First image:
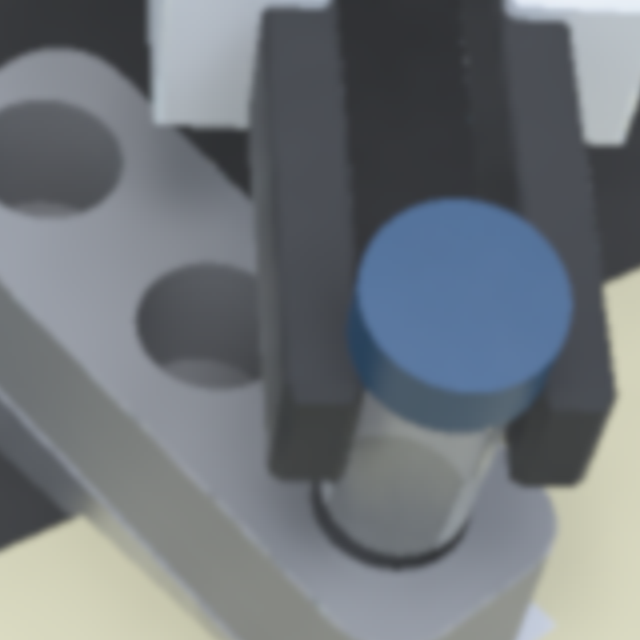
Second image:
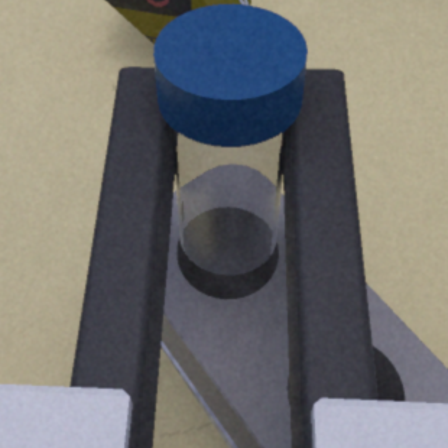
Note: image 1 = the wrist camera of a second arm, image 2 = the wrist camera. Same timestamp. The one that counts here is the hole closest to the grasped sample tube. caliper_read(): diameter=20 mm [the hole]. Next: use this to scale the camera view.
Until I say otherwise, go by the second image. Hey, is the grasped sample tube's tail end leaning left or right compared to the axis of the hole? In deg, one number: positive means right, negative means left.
0
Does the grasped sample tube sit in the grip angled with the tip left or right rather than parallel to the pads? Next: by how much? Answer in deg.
0°
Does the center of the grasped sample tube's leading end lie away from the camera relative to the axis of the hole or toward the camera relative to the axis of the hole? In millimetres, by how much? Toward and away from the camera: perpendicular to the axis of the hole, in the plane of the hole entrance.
away, 0.9 mm
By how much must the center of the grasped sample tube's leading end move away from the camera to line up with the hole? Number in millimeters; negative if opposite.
-0.9
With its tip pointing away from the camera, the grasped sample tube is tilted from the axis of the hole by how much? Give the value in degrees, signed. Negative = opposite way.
-9
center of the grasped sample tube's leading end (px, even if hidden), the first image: [396, 488]
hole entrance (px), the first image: [391, 502]
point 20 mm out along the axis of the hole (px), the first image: [416, 403]
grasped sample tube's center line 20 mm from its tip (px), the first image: [423, 410]
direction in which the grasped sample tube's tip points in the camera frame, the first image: [-0.13, 0.28, 0.95]
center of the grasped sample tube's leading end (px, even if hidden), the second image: [228, 237]
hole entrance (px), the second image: [227, 251]
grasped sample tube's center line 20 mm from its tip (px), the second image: [228, 166]
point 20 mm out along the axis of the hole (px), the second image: [227, 198]
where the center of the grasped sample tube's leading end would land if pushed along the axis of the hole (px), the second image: [228, 247]
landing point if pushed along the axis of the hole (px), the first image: [390, 508]
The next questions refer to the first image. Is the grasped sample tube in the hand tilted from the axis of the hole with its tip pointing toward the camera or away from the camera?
away
